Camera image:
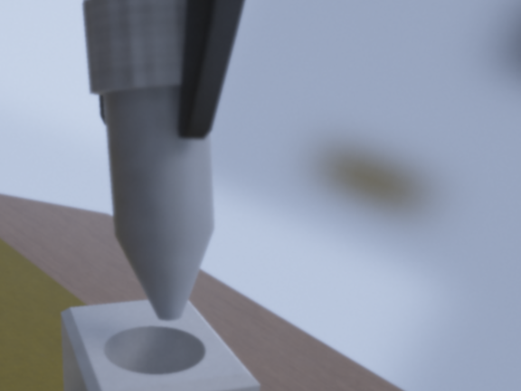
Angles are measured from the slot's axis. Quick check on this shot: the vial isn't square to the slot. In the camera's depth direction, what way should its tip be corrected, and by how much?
Away from the camera, 7.3°
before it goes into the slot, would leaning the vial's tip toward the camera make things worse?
yes
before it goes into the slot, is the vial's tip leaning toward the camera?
yes
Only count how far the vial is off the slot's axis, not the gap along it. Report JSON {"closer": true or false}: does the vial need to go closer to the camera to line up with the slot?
{"closer": true}
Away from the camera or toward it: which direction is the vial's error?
Away from the camera.
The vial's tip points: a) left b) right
b
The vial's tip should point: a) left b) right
a
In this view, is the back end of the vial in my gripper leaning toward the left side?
Yes
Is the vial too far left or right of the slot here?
right
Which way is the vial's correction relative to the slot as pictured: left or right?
Left
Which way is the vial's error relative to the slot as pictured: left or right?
Right
